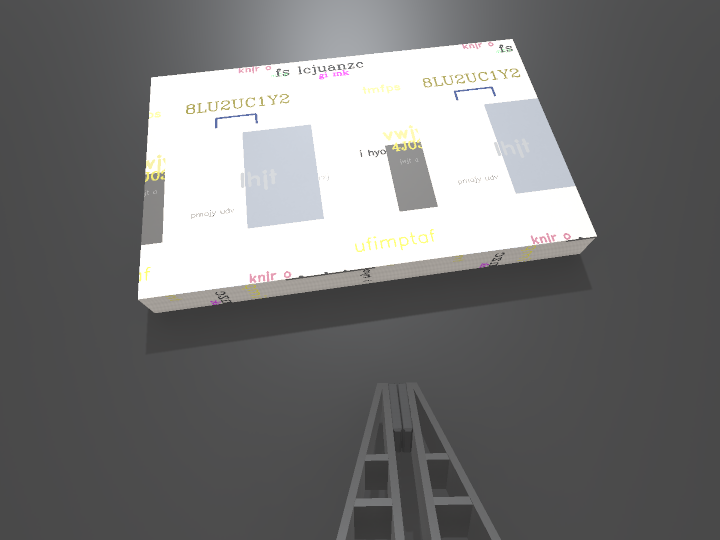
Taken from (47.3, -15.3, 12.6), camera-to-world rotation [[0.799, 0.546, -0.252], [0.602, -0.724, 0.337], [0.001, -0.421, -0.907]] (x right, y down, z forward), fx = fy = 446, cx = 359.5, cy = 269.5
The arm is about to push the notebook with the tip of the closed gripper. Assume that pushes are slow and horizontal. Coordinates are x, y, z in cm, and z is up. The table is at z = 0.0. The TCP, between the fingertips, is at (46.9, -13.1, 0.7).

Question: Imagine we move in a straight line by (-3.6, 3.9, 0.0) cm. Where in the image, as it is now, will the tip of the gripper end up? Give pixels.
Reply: (373, 222)

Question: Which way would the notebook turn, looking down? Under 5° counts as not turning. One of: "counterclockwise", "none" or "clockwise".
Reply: none

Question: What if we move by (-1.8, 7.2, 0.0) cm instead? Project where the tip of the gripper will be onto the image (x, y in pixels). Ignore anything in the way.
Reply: (477, 178)

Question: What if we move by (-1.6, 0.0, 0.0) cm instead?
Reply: (348, 358)
